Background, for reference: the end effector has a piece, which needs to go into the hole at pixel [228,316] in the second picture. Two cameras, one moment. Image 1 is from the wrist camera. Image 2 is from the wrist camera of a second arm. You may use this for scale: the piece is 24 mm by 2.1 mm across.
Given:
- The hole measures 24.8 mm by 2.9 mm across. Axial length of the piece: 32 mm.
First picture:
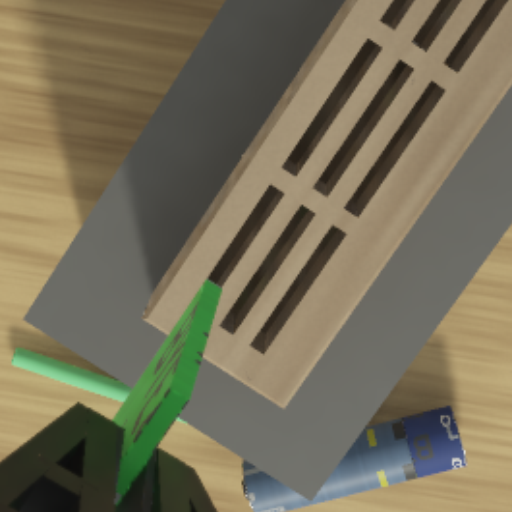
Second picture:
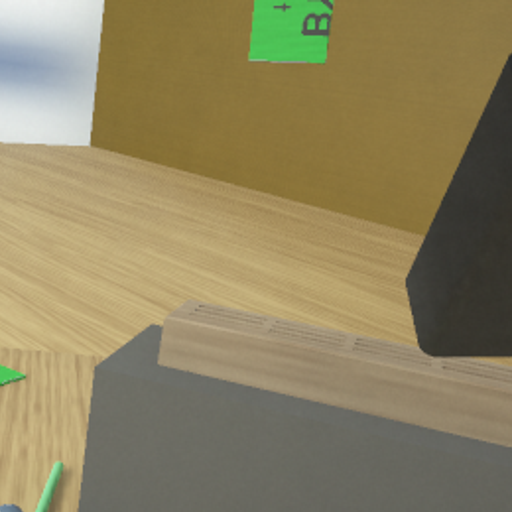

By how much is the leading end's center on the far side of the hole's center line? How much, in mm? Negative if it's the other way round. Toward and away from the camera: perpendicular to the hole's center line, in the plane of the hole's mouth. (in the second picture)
12.4
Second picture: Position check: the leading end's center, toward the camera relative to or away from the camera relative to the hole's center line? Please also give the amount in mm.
away, 12.4 mm
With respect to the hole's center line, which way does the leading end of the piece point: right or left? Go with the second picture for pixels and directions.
right
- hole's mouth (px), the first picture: (266, 270)
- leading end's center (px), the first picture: (158, 367)
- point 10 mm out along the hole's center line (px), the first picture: (265, 285)
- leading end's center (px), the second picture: (286, 62)
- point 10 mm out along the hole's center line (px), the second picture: (234, 288)
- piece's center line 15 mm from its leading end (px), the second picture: (292, 8)
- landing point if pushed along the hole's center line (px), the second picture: (239, 309)
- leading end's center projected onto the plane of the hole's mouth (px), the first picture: (205, 224)
